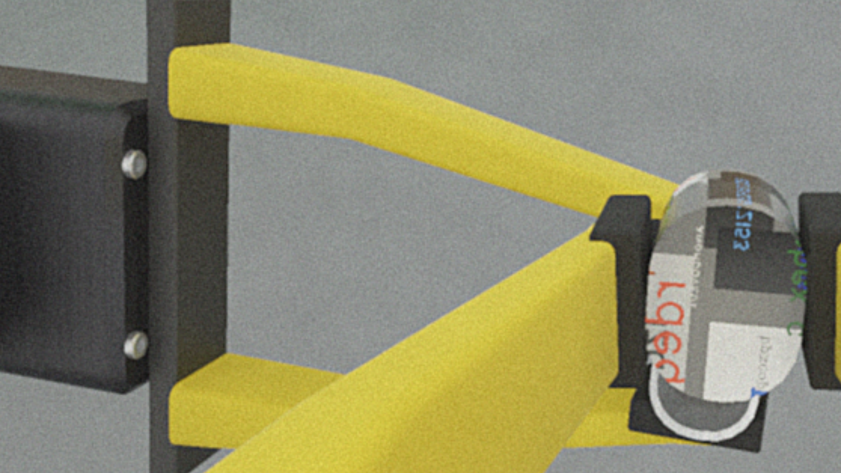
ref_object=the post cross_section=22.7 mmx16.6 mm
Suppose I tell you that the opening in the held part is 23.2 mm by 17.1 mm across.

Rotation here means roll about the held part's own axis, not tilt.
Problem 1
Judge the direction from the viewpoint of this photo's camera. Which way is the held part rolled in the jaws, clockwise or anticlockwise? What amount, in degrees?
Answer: clockwise, 5°
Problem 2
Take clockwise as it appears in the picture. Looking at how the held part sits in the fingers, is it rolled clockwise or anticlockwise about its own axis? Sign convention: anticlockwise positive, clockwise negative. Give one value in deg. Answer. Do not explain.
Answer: -5
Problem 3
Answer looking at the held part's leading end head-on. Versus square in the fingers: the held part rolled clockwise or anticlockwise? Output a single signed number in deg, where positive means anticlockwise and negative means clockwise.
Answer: 5
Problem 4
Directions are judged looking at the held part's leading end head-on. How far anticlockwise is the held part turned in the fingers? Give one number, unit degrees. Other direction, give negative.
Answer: 5
